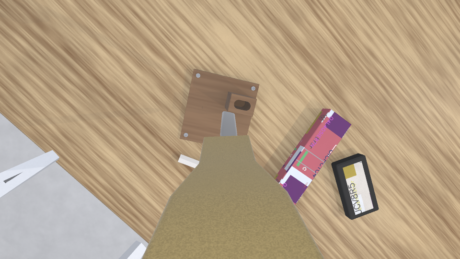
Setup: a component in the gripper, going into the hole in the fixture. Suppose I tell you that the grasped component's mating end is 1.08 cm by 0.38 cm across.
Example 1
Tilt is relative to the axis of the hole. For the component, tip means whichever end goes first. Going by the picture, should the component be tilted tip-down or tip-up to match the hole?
tip-down

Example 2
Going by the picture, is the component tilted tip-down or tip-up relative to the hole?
tip-up

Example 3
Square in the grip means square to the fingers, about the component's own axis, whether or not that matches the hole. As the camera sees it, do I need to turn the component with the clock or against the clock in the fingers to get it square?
against

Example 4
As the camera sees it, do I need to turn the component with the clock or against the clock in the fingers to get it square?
against

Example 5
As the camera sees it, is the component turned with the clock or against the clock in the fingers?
with

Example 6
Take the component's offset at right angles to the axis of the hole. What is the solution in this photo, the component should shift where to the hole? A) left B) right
B

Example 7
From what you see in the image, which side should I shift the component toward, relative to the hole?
The right

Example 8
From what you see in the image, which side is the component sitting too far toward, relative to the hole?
The left

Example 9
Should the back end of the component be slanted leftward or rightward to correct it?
It should be slanted rightward.

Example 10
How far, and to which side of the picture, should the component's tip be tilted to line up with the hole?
5° to the left

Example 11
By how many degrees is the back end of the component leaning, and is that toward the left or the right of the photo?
5°, toward the left.

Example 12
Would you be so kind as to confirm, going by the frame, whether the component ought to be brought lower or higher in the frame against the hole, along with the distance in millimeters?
Higher, 6 mm
